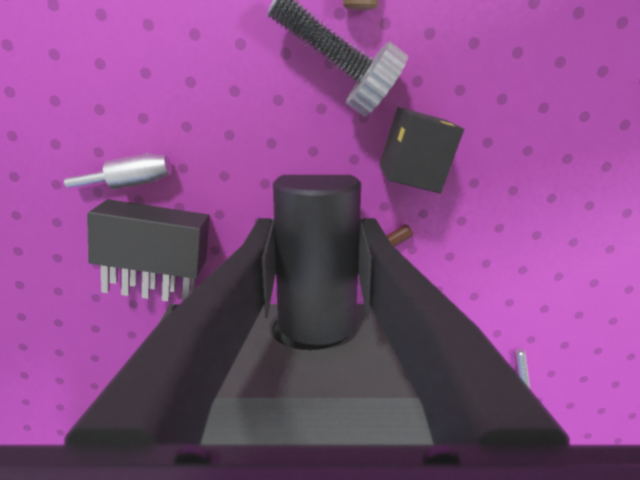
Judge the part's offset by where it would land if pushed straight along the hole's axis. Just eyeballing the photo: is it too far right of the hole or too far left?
It's too far right.

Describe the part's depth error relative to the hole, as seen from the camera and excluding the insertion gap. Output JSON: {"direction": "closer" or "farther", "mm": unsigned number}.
{"direction": "closer", "mm": 4}

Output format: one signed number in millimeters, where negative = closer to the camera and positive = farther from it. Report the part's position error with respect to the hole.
-4
